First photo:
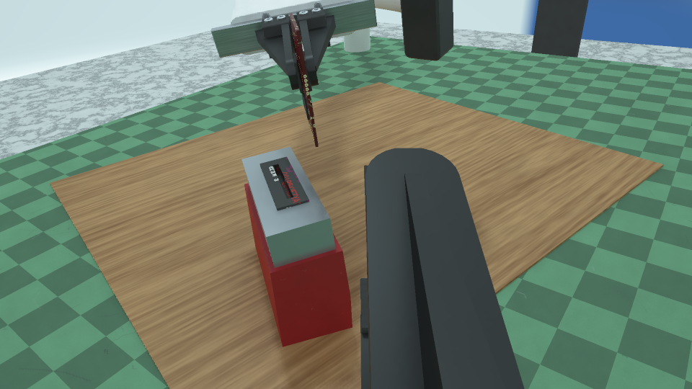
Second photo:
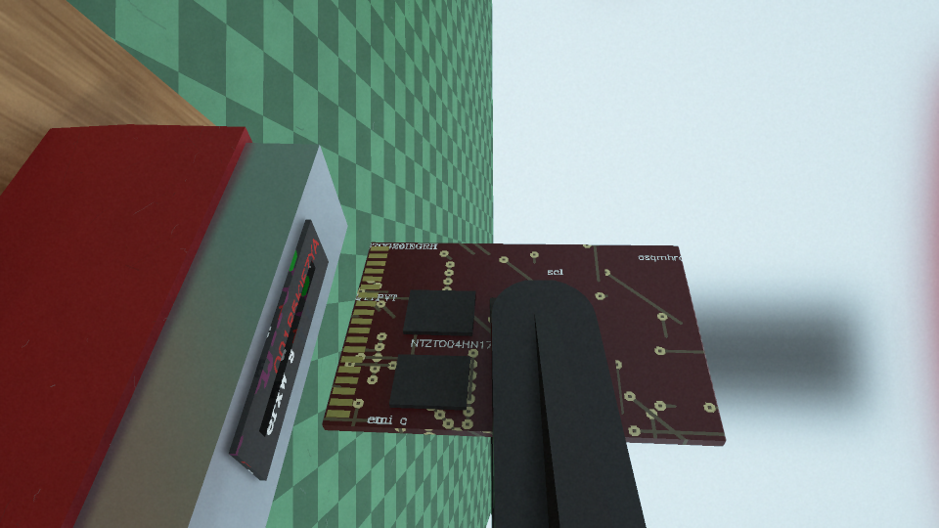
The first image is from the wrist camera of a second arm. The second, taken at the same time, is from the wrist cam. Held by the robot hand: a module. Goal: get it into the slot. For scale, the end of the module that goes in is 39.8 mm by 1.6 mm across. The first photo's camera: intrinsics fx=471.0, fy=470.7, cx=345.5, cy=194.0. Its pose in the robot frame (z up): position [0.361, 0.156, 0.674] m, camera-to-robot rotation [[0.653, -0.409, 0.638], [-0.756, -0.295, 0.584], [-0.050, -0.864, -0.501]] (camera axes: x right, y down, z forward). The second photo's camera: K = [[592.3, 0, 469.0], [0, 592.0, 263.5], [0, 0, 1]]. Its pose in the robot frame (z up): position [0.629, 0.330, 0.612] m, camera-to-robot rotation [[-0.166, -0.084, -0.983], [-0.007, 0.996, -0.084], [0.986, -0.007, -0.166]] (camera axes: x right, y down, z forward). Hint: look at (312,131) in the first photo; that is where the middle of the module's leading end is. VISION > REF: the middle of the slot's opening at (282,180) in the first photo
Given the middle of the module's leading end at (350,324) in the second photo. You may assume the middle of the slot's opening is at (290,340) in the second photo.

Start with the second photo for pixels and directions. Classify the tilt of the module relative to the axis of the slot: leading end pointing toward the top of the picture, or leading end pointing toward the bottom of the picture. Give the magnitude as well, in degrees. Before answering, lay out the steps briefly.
Leading end at (350,324)
50 mm back along its center line: (641,331)
If it were straight, that would be at (641,340)
The difference has a component of 8.8 px toward the top of the picture
At about 6.01 px/mm, that's 8.8 / 6.01 = 1.5 mm
Its rear end leans asin(1.5 / 50) = 2° that way, so its leading end points toward the bottom of the picture
Answer: down, 2°
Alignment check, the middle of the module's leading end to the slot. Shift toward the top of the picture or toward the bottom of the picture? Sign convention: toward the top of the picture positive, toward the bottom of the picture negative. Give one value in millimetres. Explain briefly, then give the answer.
Leading end at (350,324), slot at (290,340)
Gap along the axis ≈ 20.2 mm
Pushed straight in, it lands at (239,318)
Its miss has a component of 19.5 px toward the top of the picture
Scale that way ≈ 5.09 px/mm
Offset = 19.5 / 5.09 = 3.8 mm
Answer: -3.8
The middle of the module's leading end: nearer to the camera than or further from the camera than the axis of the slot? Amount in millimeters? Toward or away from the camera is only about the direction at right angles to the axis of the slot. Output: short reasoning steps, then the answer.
The second photo: leading end at (350,324), slot at (290,340)
The first photo: leading end at (312,131), slot at (282,180)
Let g be the gap along the axis, d the offset away from the second photo's camera, and s the offset downward in the second photo
s ≈ -3.8 mm
In the second photo it looks 9.7 mm out along the axis: 0.93 g + 0.37 d + 0.01 s = 9.7
In the first photo it looks 22.3 mm across the axis (right is positive): -0.84 d - 0.55 s = 22.3
Solving: g = 20.0 mm, d = -24.1 mm
Answer: nearer, 24.1 mm
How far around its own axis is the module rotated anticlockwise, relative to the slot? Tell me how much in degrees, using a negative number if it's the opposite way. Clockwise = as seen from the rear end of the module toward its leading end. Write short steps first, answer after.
Across its leading end, its midline runs from (322,426) to (371,245)
Matched to the slot, that would run from (327,434) to (368,236)
So it's rolled about 8° clockwise
Answer: -8
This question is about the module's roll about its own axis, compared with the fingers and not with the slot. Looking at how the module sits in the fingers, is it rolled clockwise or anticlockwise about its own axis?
anticlockwise
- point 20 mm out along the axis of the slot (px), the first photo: (274,147)
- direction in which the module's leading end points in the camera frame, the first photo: [0.11, 0.83, 0.54]
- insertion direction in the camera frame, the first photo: [0.13, 0.84, 0.52]
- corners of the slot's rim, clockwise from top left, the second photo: (311,259), (315,267), (265,437), (259,431)
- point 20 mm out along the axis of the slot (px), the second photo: (380,346)
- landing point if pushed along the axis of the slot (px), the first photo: (318,163)
